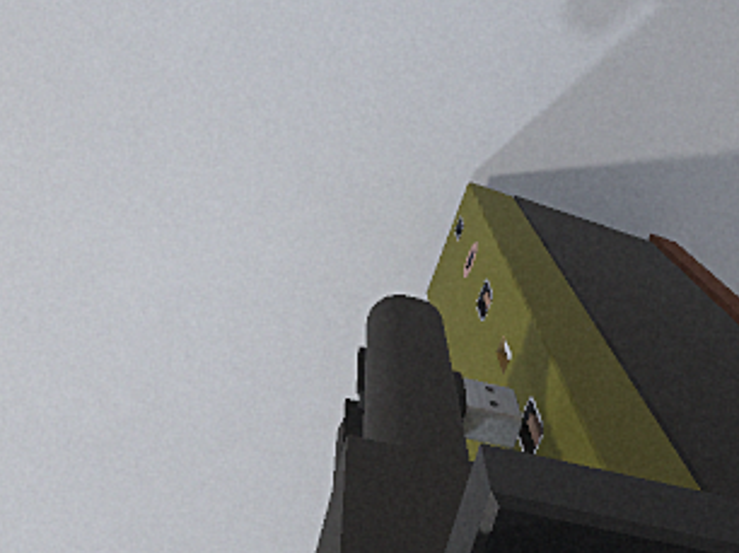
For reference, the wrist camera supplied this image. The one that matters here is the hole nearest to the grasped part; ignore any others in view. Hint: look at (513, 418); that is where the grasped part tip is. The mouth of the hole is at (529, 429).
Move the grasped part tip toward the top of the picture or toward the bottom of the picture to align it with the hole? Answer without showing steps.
down
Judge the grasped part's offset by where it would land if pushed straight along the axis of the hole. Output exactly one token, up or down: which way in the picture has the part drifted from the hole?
up
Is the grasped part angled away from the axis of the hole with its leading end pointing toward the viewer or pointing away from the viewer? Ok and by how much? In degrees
2° toward
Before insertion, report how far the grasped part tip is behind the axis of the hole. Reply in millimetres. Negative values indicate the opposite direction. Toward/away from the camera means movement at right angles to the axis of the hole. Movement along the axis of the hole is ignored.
-0.6
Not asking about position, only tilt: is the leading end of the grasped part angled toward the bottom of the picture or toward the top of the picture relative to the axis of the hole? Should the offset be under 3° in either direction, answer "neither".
up
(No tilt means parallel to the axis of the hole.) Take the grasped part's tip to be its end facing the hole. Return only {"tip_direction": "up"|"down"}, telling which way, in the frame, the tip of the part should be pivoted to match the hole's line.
{"tip_direction": "down"}
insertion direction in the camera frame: [0.95, 0.30, 0.11]
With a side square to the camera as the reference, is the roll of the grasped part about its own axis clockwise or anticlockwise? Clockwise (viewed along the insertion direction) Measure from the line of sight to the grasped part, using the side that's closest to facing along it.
clockwise
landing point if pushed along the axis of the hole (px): (532, 424)
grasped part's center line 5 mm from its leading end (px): (487, 412)
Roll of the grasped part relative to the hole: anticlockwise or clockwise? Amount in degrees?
1° clockwise
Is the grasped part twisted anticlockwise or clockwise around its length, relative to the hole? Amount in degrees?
1° clockwise
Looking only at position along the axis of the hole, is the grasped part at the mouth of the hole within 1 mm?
no
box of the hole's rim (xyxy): [517, 396, 543, 465]
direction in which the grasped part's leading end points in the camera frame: [0.97, 0.23, 0.08]
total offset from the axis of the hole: 1.3 mm
